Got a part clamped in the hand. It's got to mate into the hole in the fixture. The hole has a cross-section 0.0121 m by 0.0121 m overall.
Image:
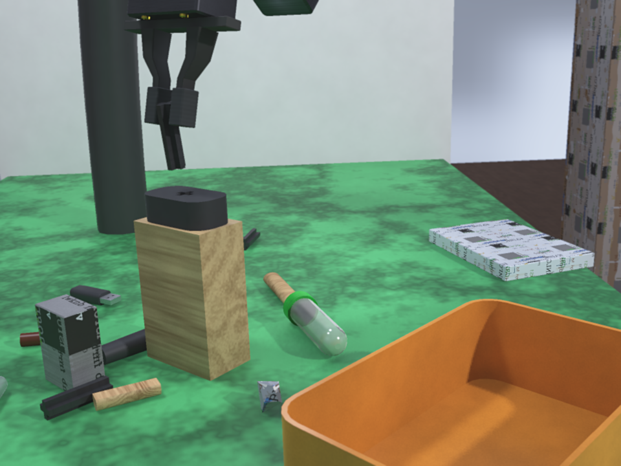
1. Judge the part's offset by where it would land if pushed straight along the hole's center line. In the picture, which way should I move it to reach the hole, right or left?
right
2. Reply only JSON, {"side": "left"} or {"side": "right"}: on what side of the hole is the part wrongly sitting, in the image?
{"side": "left"}
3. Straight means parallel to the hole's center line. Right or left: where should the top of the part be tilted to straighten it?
right
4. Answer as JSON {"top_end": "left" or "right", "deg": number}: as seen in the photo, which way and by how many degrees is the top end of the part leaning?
{"top_end": "left", "deg": 5}
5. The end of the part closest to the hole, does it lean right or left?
It leans right.
